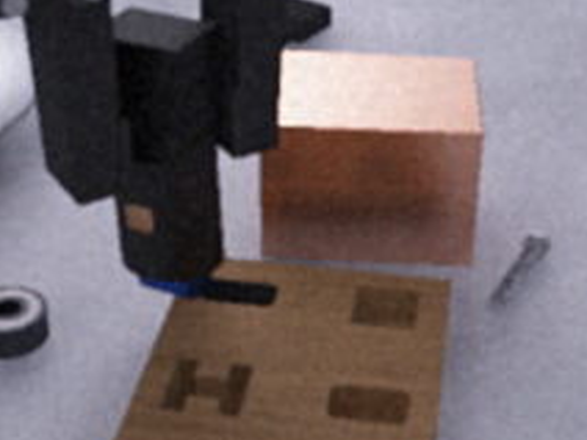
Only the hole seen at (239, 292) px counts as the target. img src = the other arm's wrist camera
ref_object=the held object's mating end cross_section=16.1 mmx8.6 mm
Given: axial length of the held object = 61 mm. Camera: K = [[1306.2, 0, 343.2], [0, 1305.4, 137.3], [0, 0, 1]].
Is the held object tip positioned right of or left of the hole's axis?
Left

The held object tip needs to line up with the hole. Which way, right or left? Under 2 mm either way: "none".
Right

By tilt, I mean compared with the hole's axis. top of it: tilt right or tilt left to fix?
right

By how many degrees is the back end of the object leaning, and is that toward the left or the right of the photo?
3°, toward the left.

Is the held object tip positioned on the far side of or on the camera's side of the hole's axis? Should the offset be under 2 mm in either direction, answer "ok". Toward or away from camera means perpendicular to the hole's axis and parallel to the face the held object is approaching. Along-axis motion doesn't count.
Far side

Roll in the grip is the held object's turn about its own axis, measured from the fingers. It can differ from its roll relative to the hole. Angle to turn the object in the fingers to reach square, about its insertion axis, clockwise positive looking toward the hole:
+29°

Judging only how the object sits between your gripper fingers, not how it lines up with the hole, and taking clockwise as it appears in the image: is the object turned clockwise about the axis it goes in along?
No

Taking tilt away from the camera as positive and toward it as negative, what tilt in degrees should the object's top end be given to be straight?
-2°

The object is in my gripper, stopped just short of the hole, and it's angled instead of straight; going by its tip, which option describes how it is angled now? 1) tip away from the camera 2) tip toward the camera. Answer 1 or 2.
2

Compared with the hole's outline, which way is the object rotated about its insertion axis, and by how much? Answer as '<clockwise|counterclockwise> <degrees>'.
clockwise 20

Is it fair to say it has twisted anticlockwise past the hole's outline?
No
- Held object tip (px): [175, 283]
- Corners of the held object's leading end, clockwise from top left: [136, 284], [157, 266], [214, 282], [194, 301]
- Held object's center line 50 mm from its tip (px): [156, 78]
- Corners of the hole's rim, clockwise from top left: [207, 277], [280, 284], [273, 308], [198, 300]
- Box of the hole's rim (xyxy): [198, 277, 280, 308]
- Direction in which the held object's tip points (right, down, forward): [0.02, 0.88, 0.47]

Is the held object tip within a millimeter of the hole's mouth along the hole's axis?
Yes
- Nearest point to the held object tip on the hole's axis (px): [239, 290]
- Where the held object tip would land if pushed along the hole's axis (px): [175, 285]
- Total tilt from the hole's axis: 3 degrees
